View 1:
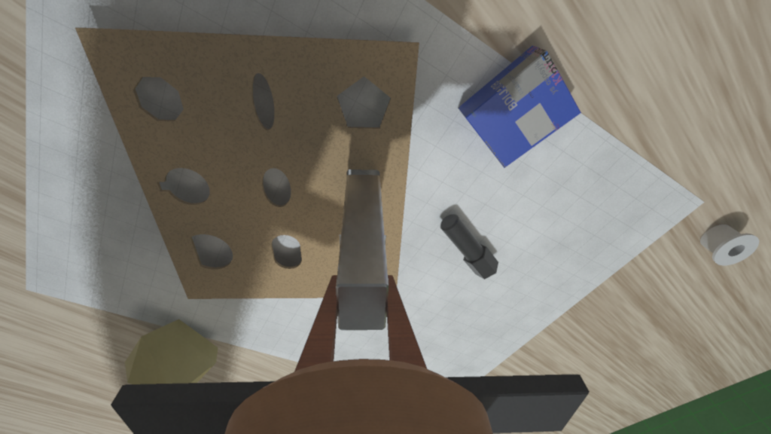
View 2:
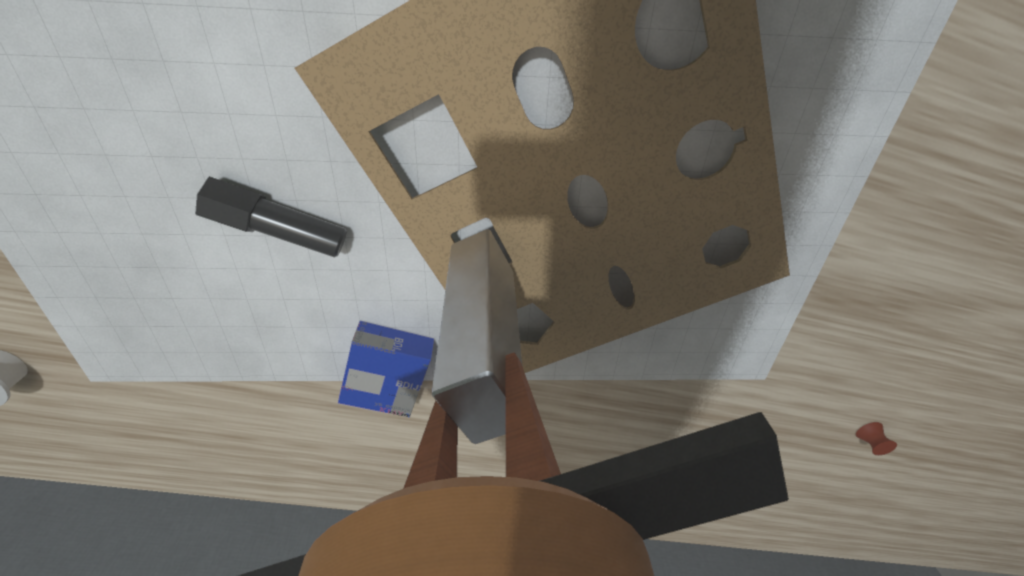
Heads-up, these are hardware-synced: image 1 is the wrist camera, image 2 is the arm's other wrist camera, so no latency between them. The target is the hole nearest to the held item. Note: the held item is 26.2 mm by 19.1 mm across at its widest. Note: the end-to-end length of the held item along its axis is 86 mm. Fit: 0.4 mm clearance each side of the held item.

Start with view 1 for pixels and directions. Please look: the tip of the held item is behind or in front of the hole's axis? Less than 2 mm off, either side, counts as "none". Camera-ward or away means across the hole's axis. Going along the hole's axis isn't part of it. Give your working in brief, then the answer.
View 1: tip at (363, 194), hole at (363, 189)
View 2: tip at (482, 259), hole at (482, 249)
Let g be the gap along the axis, d the offset away from view 1's camera, and s the offset to the right in view 1
s ≈ 0.1 mm
In view 1 it looks 2.6 mm out along the axis: 0.5 g + 0.87 d = 2.6
In view 2 it looks 4.4 mm out along the axis: 0.49 g - 0.77 d + 0.41 s = 4.4
Solving: g = 7.1 mm, d = -1.1 mm
Final answer: none
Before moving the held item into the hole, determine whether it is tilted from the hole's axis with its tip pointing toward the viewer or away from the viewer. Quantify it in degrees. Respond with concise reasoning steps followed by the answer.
If it were straight, the held item would be seen about 30° from end-on
It's seen about 30° from end-on
Its back end leans 30 - 30 = 0°
Final answer: 0°
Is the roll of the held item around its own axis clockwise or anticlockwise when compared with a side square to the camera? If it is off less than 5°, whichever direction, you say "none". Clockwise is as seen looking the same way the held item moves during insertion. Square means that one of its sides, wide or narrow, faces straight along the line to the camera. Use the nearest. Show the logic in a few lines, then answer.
Across its tip, its midline runs from (348, 193) to (378, 194)
Square to the camera, that would run from (348, 193) to (378, 194)
So it's rolled about 0°
Final answer: none
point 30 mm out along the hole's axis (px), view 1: (362, 217)
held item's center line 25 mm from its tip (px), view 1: (363, 218)
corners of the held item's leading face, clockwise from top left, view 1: (348, 175), (378, 175), (377, 211), (348, 211)
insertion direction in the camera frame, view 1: [-0.05, -0.56, 0.82]
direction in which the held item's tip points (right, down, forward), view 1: [-0.05, -0.56, 0.82]
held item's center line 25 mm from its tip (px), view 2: (482, 290)
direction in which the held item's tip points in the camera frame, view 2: [-0.05, -0.56, 0.83]
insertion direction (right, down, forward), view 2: [-0.05, -0.56, 0.83]
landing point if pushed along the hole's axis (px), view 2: (483, 251)
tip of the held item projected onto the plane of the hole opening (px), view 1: (363, 188)
